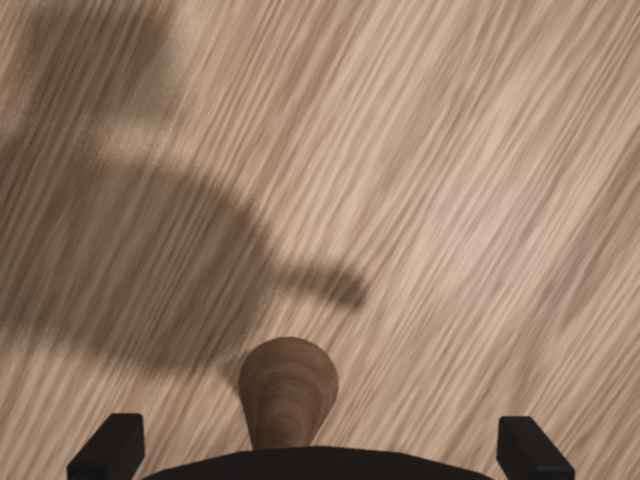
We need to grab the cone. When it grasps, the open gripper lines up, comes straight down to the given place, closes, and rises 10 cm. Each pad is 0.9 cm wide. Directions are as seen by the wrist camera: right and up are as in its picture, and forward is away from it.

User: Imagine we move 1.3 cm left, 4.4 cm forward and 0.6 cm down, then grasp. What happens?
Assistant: The fingers miss it, and close on air.
